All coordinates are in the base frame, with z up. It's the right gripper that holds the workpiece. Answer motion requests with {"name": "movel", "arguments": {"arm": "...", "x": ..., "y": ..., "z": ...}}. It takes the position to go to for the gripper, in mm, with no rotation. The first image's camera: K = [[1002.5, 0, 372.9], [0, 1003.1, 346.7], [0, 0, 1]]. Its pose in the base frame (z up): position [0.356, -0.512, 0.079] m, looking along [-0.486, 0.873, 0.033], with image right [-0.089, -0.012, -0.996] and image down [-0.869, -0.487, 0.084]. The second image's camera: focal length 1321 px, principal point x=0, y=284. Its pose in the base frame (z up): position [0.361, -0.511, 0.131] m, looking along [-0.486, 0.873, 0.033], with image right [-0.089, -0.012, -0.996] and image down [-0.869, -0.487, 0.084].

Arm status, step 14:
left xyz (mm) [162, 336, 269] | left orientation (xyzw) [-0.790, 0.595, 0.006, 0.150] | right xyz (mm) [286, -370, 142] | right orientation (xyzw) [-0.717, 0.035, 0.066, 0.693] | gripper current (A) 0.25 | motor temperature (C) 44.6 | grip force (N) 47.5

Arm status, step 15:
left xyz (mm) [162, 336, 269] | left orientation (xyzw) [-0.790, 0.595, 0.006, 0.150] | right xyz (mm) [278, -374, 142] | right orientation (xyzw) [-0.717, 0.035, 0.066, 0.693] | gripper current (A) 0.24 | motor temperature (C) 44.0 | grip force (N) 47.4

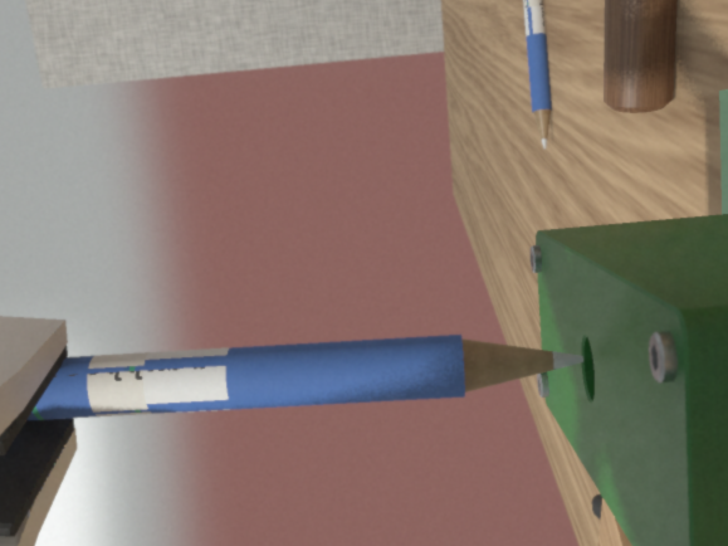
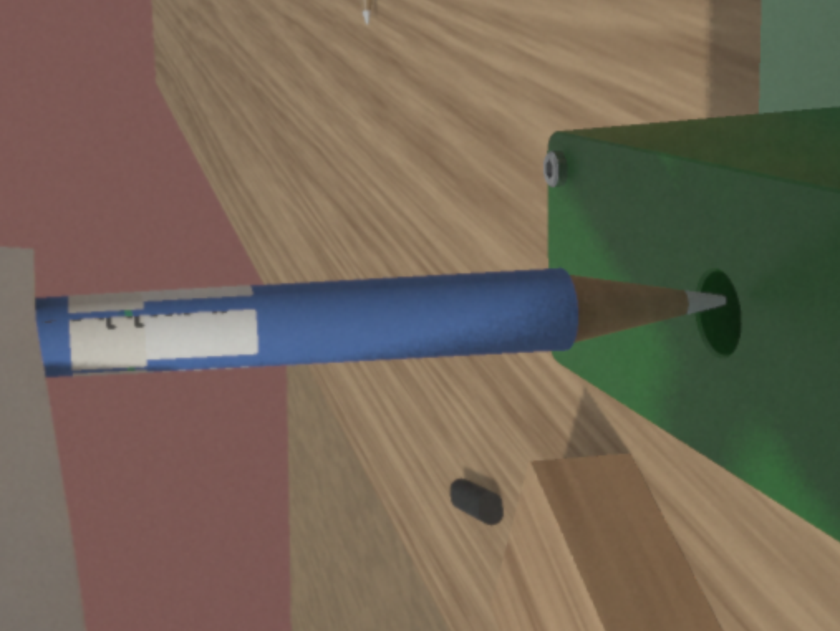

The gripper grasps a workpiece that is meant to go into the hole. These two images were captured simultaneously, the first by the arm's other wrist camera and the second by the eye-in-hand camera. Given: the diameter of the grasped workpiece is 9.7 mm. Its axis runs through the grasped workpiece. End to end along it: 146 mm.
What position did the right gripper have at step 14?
[286, -370, 142]
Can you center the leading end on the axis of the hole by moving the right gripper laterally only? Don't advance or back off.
{"name": "movel", "arguments": {"arm": "right", "x": 274, "y": -371, "z": 142}}
